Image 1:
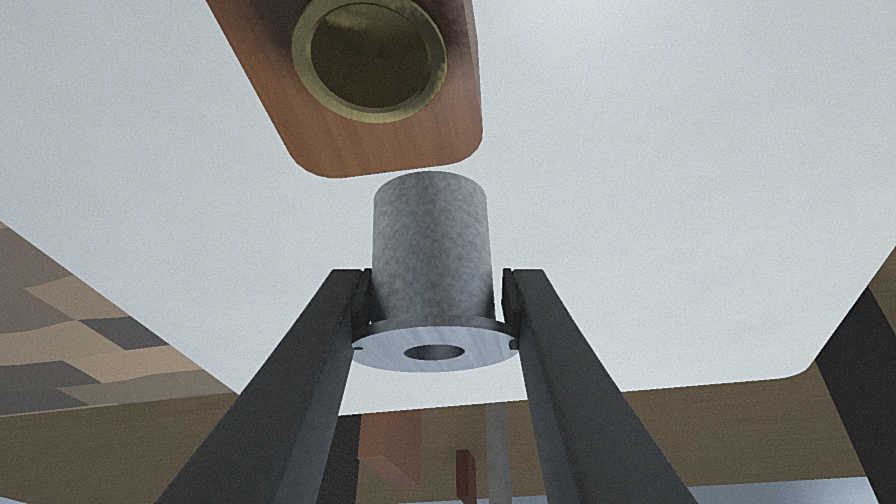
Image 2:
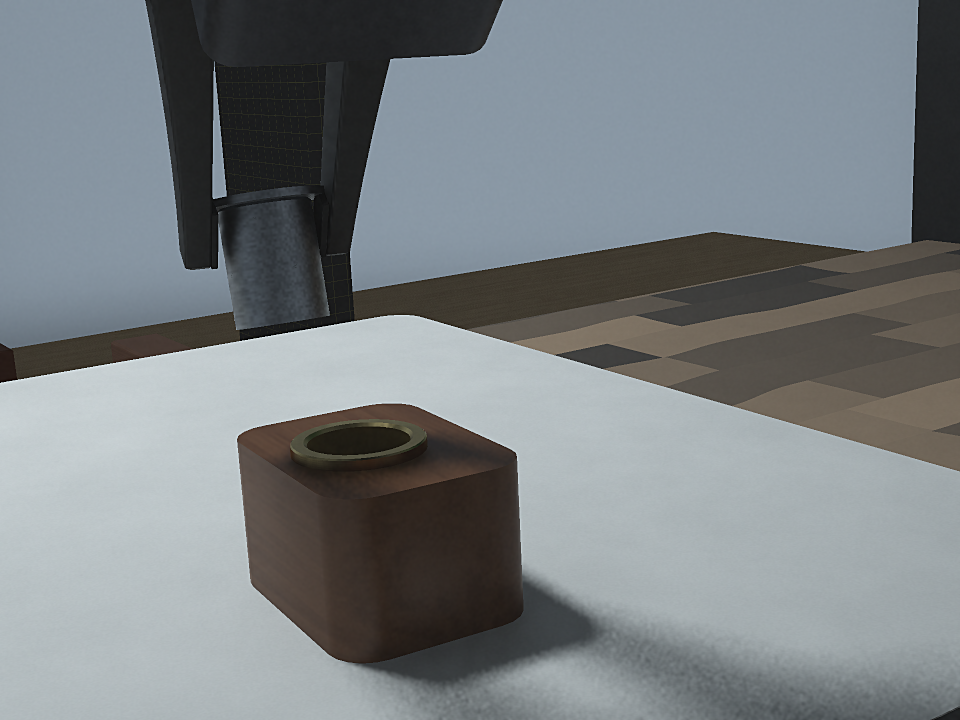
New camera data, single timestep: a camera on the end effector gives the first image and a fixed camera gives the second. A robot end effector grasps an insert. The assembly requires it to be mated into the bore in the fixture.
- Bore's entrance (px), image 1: [369, 62]
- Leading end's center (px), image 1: [430, 202]
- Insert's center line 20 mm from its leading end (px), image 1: [432, 291]
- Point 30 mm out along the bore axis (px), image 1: [355, 156]
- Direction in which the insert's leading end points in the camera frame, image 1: [-0.04, -0.90, 0.43]
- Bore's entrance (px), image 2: [358, 438]
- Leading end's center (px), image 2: [283, 322]
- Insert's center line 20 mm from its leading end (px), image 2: [270, 244]
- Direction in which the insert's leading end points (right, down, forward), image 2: [0.15, 0.99, 0.06]
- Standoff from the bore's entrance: 29 mm
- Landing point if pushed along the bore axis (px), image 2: [292, 431]
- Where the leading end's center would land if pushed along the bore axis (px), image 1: [432, 114]

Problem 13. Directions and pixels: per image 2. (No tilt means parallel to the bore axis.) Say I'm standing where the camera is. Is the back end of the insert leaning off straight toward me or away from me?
Away

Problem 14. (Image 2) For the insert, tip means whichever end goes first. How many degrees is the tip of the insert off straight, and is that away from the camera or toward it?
10.8°, toward the camera

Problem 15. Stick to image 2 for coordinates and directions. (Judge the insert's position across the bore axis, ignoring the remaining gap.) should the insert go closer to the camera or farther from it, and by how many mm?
closer to the camera, 11 mm

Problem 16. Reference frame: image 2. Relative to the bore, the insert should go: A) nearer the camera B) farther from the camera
A

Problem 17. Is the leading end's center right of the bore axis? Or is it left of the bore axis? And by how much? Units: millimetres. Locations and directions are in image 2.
16 mm left

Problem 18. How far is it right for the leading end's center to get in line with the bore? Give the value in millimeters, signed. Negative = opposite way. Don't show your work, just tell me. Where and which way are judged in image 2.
16

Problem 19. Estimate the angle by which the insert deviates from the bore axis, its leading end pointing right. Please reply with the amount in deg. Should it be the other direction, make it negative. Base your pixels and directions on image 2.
4.7

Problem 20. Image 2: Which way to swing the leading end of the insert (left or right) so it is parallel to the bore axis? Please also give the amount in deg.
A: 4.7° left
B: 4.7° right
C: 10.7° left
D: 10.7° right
A

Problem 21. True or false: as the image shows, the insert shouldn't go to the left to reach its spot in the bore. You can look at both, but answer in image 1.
False

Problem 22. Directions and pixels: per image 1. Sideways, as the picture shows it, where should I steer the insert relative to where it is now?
Further left
